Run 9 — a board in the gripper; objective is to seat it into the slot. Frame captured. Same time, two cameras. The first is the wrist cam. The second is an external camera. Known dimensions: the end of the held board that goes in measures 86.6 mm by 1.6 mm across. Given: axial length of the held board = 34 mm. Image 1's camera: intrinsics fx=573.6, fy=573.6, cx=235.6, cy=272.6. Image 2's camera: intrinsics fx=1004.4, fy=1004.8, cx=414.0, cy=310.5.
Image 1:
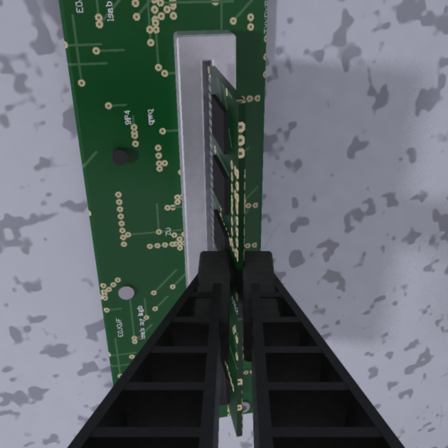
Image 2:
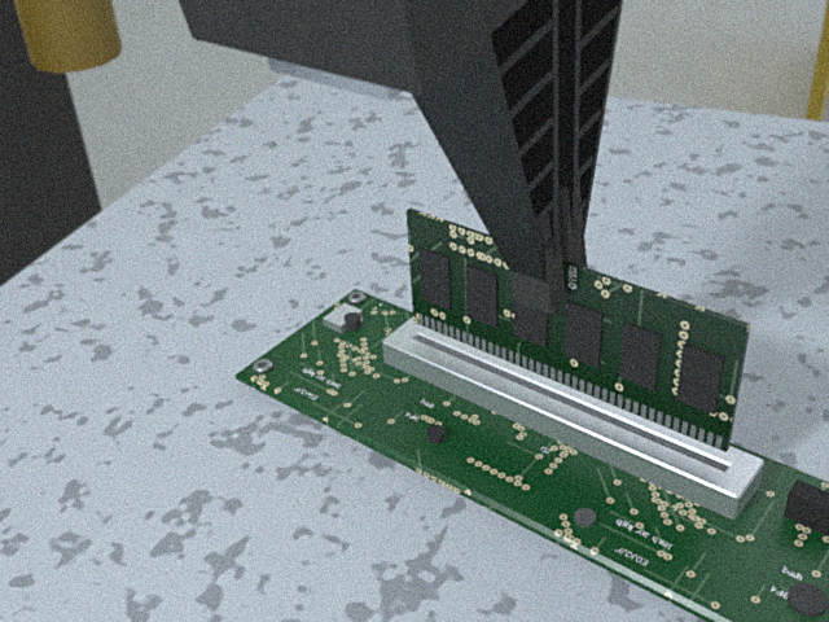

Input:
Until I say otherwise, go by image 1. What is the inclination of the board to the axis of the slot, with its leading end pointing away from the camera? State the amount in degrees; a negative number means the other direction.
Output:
0
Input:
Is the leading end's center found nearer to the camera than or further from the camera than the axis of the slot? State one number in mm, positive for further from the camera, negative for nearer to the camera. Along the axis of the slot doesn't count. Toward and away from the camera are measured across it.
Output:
0
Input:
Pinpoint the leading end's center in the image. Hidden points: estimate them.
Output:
(214, 231)
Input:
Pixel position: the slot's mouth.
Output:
(211, 224)
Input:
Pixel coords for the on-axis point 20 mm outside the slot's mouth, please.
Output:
(224, 259)
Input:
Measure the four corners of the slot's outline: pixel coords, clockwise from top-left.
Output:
(202, 66), (212, 66), (217, 345), (210, 346)
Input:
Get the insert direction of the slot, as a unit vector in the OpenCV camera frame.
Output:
[-0.20, -0.50, 0.84]
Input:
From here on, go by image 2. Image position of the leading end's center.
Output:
(556, 380)
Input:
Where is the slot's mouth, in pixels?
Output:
(556, 395)
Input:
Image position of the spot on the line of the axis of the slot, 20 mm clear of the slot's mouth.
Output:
(558, 328)
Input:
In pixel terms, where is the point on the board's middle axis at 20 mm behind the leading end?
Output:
(559, 312)
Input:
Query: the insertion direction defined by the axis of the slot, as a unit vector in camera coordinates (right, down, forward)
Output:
[0.05, 0.82, 0.58]
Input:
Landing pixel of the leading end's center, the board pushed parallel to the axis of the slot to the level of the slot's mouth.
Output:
(556, 394)
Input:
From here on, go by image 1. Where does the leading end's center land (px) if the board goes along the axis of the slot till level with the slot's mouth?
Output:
(211, 224)
